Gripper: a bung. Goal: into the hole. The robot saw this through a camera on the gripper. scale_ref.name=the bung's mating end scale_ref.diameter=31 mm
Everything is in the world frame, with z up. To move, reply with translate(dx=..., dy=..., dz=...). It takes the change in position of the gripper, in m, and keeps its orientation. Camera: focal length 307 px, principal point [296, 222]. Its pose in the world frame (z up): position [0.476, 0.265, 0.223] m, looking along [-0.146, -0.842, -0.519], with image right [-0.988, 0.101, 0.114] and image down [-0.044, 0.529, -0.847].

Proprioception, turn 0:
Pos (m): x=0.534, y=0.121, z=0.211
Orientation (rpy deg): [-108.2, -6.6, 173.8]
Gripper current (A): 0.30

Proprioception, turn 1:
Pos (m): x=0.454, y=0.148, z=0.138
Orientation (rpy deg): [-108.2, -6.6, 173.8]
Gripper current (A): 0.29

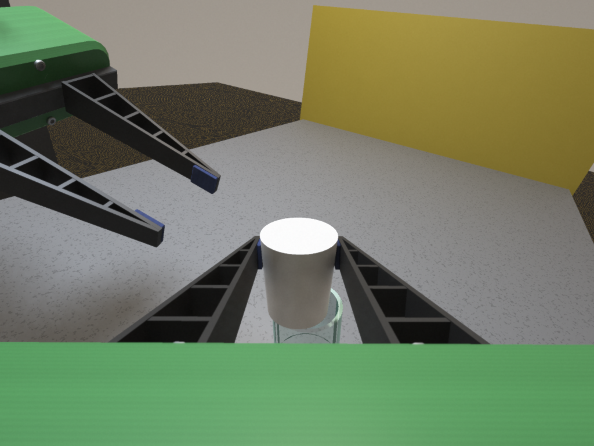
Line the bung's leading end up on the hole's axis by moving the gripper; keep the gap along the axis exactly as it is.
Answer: translate(dx=-0.005, dy=-0.005, dz=0.000)

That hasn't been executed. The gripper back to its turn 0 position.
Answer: translate(dx=0.080, dy=-0.027, dz=0.073)

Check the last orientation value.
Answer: [-108.2, -6.6, 173.8]
